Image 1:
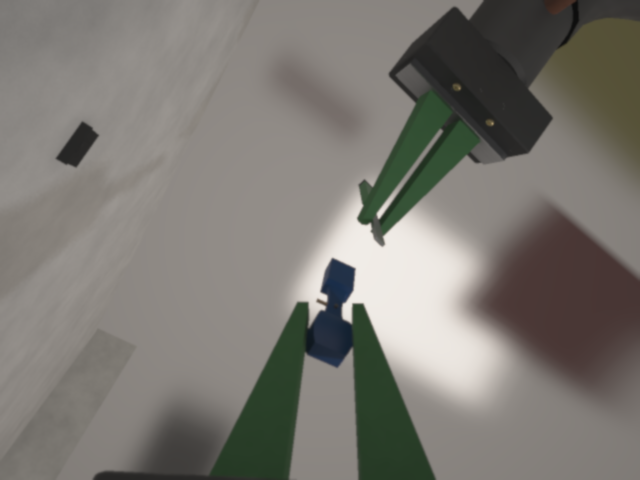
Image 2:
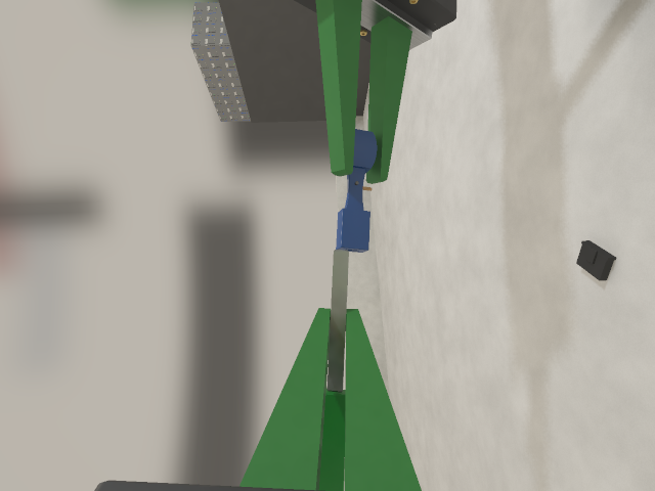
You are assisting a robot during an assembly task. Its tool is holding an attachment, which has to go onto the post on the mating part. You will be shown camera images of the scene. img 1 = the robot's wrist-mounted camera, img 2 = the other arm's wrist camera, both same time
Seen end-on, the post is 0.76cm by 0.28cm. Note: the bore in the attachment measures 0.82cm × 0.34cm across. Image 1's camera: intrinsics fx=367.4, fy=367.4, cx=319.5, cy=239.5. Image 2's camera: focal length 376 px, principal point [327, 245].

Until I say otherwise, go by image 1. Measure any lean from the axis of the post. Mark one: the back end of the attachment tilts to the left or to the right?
left

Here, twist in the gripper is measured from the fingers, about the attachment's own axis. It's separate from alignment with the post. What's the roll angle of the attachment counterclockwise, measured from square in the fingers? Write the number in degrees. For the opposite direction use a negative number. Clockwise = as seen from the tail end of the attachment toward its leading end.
-25

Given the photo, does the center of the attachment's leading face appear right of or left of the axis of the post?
left

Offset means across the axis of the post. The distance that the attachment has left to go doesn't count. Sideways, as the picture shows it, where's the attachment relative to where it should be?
Too far left

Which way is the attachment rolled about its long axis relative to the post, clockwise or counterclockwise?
counterclockwise

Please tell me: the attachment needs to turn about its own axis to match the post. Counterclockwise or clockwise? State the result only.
clockwise

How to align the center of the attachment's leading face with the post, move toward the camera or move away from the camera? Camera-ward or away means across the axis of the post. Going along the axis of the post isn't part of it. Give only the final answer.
toward

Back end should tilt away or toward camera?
toward
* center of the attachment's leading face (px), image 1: [340, 269]
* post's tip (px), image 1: [379, 242]
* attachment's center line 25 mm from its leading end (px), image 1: [336, 293]
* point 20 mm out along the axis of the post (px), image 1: [383, 257]
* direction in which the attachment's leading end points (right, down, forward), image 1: [0.13, -0.47, 0.87]
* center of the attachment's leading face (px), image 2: [352, 250]
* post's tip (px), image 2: [341, 249]
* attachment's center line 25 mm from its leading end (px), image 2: [354, 208]
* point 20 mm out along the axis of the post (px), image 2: [343, 209]
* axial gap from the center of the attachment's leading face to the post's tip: 1 mm
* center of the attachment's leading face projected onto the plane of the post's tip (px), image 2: [351, 252]
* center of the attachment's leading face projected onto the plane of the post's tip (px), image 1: [340, 268]
